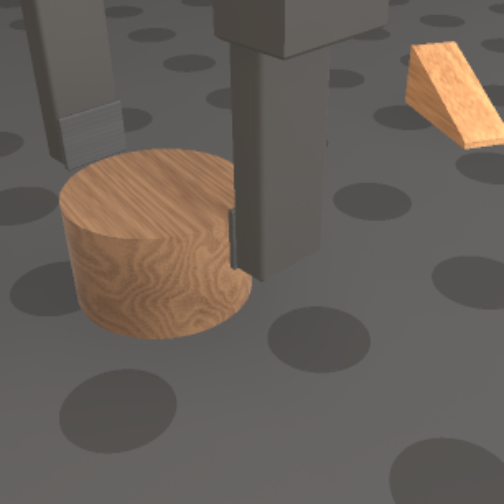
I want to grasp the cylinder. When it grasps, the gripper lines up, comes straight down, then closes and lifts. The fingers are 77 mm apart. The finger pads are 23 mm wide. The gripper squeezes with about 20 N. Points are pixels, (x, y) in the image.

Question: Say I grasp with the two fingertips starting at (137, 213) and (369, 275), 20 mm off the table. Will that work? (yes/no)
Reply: no
